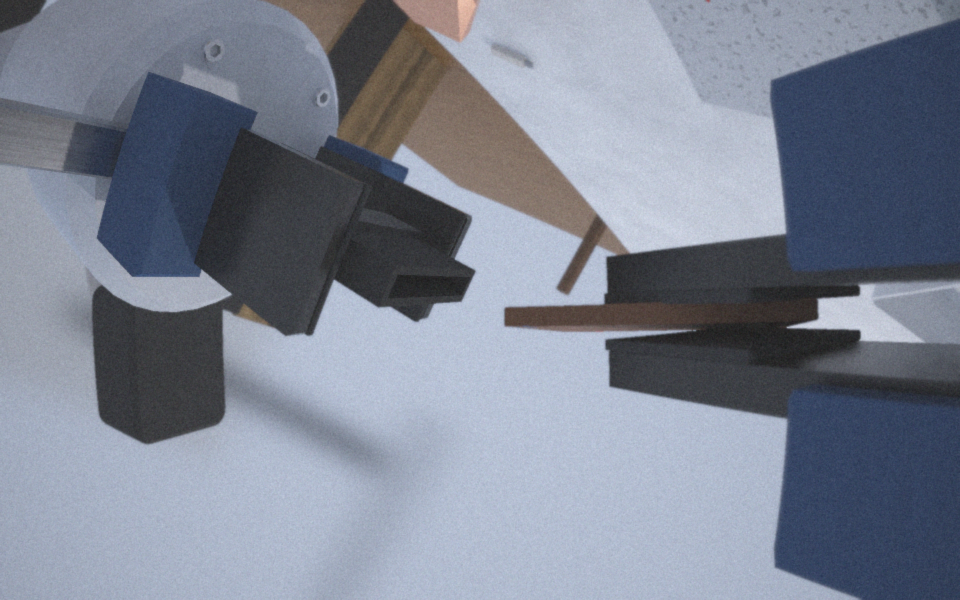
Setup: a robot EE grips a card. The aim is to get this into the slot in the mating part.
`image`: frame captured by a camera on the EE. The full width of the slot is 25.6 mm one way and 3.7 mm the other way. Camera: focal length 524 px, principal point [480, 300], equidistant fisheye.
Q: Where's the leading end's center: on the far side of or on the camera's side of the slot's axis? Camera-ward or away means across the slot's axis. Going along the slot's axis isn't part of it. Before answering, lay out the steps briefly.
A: Leading end at [539, 321], slot at [434, 286]
Gap along the axis ≈ 20.4 mm
Pushed straight in, it lands at [412, 251]
Its miss has a component of 35.4 px towards the camera
Scale that way ≈ 2.87 px/mm
Offset = 35.4 / 2.87 = 12.3 mm
So: Camera's side

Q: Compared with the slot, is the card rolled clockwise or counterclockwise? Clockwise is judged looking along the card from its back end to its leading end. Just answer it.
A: Clockwise

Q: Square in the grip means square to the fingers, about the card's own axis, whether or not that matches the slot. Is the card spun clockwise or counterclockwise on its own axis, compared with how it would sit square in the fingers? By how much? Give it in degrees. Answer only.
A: Clockwise, 5°

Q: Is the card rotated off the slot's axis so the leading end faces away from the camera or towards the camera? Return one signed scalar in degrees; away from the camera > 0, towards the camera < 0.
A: 10

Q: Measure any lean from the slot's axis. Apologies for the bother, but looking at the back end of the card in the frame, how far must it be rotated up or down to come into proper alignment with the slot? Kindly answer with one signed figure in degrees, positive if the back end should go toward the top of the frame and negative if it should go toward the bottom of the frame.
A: -28°
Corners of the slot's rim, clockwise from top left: [397, 274], [470, 277], [461, 295], [387, 298]
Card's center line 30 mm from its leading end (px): [782, 316]
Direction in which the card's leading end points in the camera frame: [-0.91, 0.03, 0.42]
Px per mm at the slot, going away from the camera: 2.5
